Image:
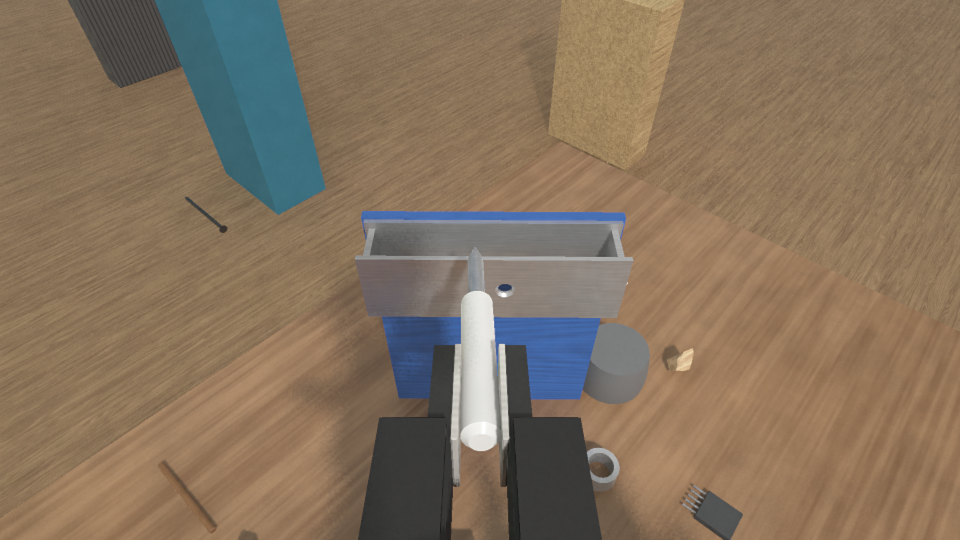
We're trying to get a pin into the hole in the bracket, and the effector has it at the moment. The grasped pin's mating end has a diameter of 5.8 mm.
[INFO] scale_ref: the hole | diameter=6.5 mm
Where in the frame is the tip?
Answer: (475, 247)
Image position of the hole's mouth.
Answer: (505, 290)
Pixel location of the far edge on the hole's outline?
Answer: (504, 295)
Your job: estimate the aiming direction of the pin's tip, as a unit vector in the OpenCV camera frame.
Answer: [-0.02, -0.55, 0.83]
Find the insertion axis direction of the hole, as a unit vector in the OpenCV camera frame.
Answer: [0.01, -0.72, 0.69]
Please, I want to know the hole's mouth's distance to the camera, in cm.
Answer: 24.8 cm
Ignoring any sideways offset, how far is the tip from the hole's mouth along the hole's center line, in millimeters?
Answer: 12.0 mm
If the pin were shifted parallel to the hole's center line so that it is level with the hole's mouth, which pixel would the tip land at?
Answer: (475, 227)
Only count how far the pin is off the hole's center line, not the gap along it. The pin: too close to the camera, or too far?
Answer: Too close
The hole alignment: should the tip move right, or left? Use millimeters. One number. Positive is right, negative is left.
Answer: 12.5
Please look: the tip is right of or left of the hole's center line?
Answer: Left
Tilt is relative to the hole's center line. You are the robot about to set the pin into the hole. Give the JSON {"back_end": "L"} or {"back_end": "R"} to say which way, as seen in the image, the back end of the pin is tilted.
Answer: {"back_end": "R"}
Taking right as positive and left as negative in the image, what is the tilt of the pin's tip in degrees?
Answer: -2°
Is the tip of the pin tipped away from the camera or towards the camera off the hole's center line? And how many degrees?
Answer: Away, 13°
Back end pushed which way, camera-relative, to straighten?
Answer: Away from the camera.
